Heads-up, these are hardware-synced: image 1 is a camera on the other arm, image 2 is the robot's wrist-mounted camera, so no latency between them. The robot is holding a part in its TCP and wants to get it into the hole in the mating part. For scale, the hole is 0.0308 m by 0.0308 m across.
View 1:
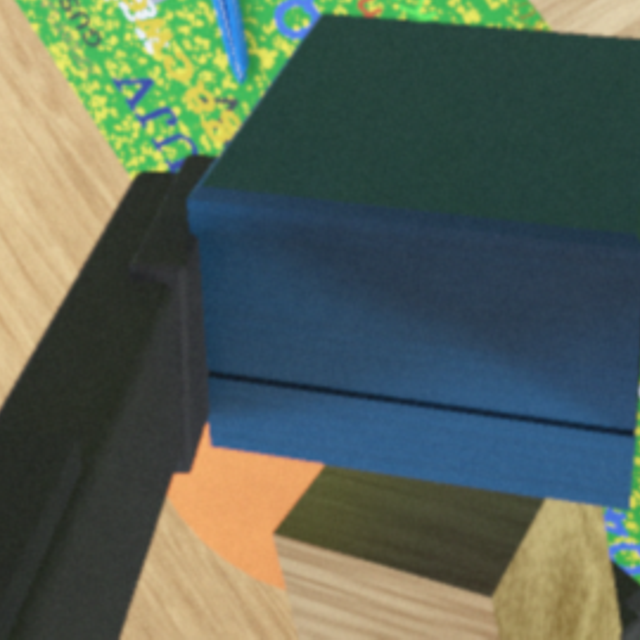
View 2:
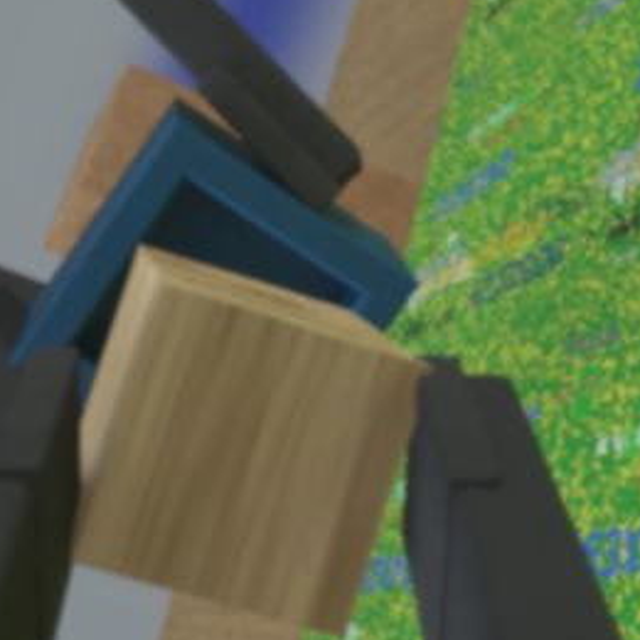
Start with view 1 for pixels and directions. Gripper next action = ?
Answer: Tilt the part's back end 9° to the left and 2° away from the viewer, pivoting on its leading end. Twist it 16° clockwise, as seen from its back end. Shift the part 2 mm to the right. Then guide it straight in.
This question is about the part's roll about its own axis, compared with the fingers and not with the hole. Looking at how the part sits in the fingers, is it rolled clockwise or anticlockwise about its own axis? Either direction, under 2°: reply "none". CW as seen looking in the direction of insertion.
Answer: Clockwise
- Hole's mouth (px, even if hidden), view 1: (454, 343)
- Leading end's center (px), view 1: (435, 475)
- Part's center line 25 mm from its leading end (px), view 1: (466, 630)
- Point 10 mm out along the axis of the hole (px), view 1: (454, 412)
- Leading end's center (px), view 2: (210, 383)
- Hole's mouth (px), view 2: (216, 324)
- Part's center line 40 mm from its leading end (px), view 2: (255, 463)
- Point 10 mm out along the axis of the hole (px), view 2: (218, 345)
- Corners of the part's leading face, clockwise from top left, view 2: (139, 244), (348, 310), (280, 520), (69, 459)
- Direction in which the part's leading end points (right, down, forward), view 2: [-0.14, -0.02, 0.99]
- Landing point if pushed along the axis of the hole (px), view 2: (206, 338)
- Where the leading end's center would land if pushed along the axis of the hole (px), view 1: (433, 341)
